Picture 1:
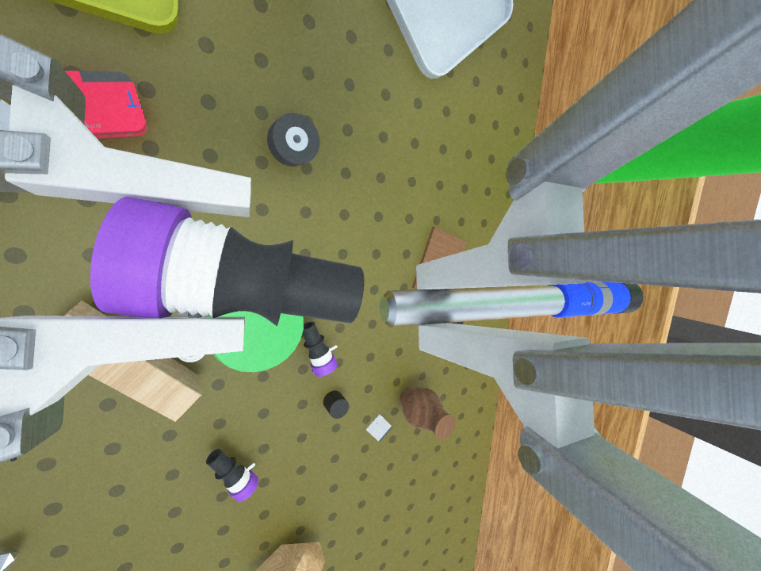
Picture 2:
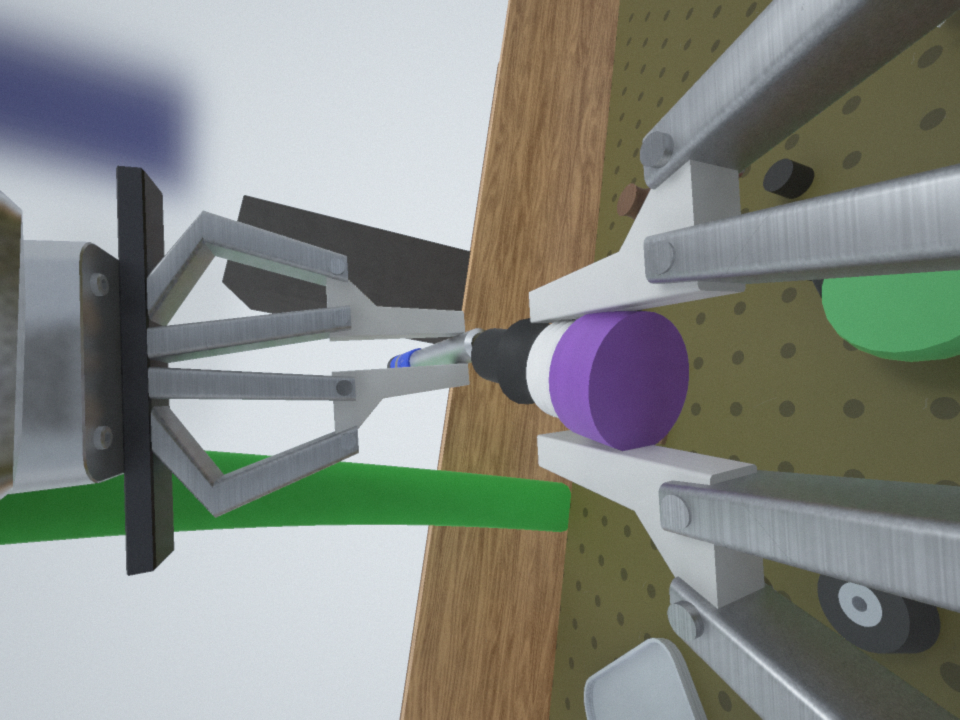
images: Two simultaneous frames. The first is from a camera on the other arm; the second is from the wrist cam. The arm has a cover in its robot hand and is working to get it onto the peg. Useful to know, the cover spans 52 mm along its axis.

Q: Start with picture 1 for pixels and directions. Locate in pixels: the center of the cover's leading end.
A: (355, 295)

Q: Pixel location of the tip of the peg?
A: (384, 309)

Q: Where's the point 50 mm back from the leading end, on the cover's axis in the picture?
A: (133, 256)

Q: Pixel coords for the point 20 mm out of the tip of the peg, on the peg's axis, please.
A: (309, 312)

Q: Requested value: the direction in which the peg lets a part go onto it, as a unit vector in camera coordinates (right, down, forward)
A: [0.93, -0.02, 0.37]

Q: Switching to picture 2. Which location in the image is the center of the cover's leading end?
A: (493, 354)

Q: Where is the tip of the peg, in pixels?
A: (481, 343)

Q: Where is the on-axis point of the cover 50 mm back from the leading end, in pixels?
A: (633, 380)

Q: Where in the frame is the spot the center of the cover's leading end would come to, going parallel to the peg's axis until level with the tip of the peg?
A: (481, 357)

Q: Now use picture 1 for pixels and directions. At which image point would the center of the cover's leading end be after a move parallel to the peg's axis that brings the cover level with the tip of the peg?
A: (384, 294)

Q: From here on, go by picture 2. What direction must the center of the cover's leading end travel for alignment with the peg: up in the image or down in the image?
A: up

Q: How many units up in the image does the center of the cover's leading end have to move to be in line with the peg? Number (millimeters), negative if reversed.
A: +4

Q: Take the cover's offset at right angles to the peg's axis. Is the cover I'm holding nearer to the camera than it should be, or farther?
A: It's nearer than it should be.

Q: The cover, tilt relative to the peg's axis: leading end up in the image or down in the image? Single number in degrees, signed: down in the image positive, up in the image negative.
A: -12

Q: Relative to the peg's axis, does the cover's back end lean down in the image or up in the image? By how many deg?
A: down, 12°

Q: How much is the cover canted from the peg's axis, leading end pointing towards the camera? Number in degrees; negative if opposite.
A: 0
